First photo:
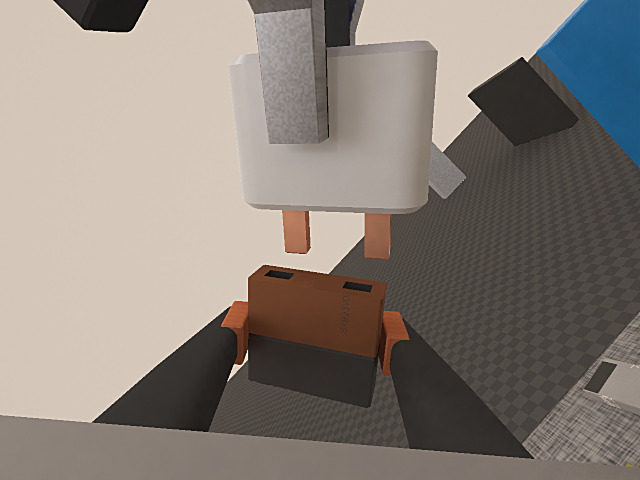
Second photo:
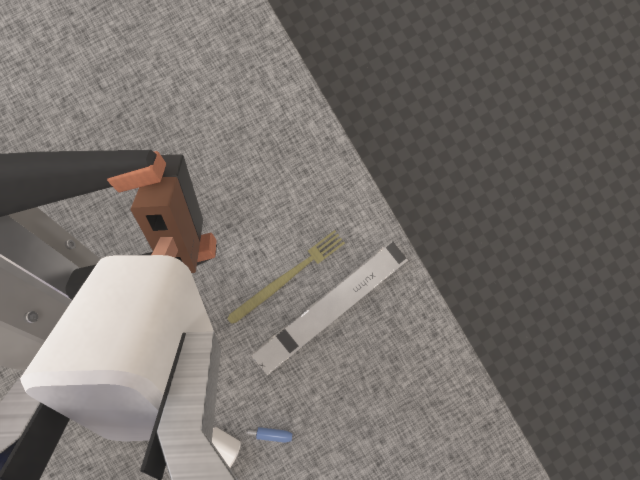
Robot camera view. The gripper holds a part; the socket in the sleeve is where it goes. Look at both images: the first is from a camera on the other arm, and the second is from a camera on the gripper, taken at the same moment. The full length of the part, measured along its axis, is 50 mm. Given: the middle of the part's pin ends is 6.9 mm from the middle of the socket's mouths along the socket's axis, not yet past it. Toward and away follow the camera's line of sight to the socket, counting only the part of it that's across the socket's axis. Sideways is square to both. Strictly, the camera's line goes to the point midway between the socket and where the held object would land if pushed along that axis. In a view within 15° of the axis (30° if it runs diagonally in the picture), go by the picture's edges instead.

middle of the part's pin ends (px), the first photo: [336, 254]
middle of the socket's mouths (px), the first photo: [317, 280]
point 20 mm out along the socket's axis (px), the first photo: [321, 208]
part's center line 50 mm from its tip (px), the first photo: [332, 50]
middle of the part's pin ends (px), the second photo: [179, 264]
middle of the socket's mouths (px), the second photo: [167, 244]
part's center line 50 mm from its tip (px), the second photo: [119, 418]
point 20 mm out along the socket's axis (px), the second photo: [156, 289]
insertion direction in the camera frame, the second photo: [-0.15, -0.73, 0.66]
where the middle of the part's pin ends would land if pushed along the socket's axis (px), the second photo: [181, 250]
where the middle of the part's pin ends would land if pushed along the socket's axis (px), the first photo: [334, 277]
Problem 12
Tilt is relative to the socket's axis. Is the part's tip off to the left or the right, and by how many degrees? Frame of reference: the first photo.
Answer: The right, 5°
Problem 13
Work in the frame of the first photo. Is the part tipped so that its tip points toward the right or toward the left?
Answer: Its tip points toward the right.
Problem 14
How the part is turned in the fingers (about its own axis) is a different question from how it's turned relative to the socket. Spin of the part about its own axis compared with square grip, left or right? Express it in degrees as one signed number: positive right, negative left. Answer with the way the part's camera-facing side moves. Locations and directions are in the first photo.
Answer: 0
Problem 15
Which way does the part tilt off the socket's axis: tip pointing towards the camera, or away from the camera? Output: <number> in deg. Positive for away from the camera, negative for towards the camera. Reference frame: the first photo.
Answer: 5
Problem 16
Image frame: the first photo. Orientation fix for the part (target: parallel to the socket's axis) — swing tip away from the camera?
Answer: no
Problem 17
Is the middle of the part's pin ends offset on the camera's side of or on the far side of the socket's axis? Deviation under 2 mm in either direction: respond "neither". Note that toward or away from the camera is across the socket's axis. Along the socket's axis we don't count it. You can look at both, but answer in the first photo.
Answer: far side
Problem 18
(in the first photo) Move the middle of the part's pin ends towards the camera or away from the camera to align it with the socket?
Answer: towards
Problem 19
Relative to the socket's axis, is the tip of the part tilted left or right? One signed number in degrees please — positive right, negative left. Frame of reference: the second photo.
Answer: 7
